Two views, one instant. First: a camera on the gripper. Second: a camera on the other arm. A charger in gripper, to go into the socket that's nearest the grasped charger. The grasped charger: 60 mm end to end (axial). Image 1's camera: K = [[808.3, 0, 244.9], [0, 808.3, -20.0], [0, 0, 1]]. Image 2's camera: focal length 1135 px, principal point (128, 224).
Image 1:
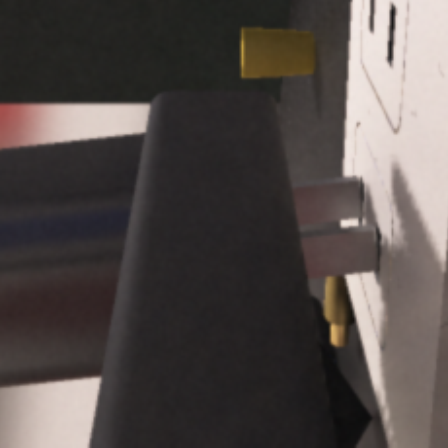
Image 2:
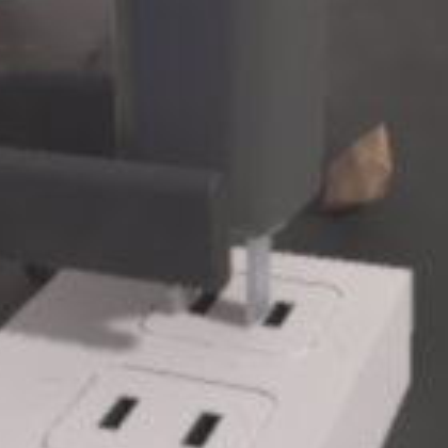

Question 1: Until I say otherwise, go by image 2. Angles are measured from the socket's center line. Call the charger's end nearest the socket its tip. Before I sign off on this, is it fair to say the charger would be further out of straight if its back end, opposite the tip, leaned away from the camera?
Yes
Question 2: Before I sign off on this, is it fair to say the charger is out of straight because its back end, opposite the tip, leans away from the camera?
Yes
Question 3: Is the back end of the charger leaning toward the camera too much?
No
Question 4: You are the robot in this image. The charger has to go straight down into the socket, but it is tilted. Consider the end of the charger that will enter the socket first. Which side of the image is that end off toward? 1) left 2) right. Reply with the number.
1
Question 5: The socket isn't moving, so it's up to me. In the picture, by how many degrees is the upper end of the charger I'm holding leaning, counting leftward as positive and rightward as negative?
-4°
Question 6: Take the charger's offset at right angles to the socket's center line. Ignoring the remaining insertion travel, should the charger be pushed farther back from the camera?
Yes.
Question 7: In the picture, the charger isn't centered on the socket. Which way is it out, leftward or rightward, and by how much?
Leftward, 3 mm
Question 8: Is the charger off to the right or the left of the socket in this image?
The left
